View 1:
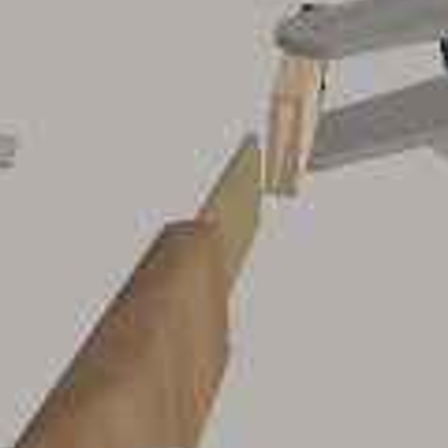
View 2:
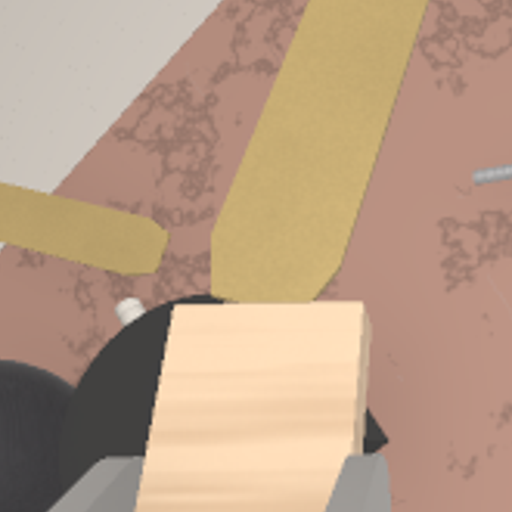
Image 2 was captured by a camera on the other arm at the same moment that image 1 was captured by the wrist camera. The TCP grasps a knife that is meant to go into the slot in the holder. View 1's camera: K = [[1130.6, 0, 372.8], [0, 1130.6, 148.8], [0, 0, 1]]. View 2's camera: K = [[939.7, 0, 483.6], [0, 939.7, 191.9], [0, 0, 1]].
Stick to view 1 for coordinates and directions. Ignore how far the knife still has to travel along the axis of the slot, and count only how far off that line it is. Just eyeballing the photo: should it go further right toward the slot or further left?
It should go further right.
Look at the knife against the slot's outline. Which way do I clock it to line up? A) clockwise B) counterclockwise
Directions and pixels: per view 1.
A
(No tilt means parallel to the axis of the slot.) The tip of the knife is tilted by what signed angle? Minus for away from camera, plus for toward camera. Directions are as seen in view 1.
-12°
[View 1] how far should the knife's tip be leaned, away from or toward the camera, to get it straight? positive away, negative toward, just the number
-12°
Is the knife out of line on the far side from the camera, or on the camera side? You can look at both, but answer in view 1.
On the far side from the camera, 4.7 mm.
